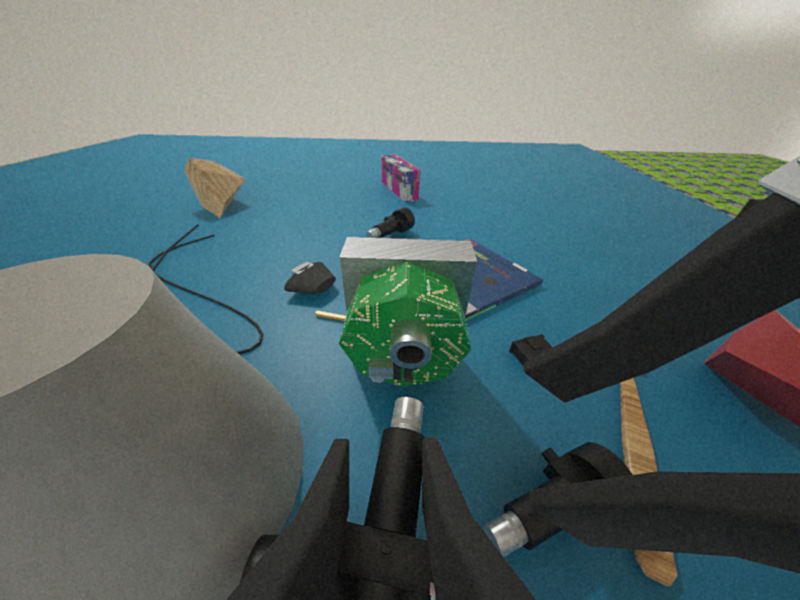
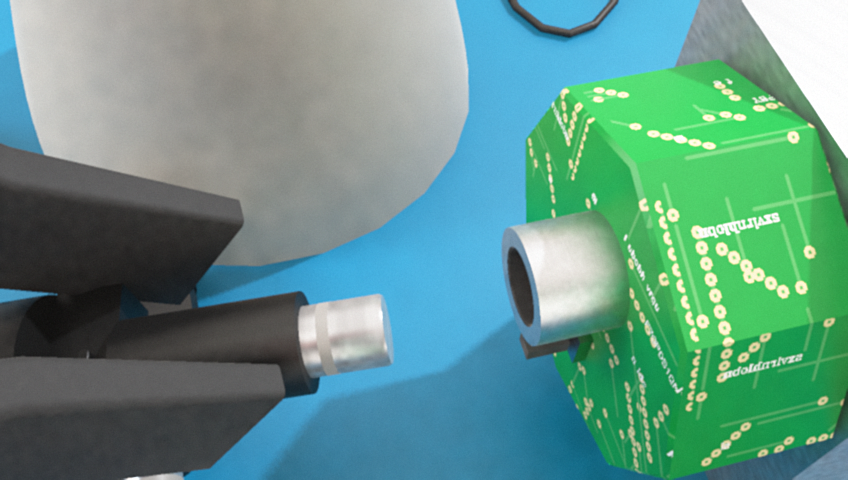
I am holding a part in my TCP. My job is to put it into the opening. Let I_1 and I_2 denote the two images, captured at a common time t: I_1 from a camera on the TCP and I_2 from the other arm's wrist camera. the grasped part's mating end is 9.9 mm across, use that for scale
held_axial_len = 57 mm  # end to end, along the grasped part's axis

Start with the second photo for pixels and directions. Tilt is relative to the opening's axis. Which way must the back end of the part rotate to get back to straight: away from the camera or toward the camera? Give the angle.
Toward the camera, 11°
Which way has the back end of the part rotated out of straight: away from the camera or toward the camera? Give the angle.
Away from the camera, 11°
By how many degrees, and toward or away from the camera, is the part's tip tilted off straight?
11 degrees, toward the camera.
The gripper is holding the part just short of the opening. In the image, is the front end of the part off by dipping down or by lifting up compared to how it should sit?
down
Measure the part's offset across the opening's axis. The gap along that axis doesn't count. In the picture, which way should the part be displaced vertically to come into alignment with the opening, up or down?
Up
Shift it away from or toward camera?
Toward
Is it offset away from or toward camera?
Away
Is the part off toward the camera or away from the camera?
away from the camera
